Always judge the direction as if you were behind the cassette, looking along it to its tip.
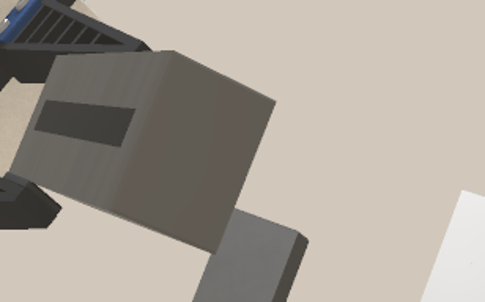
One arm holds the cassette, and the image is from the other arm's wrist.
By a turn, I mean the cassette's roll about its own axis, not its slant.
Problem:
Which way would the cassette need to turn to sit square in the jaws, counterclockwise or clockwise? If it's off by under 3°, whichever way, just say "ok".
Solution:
Counterclockwise
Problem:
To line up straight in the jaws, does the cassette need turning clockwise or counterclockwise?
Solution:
Counterclockwise
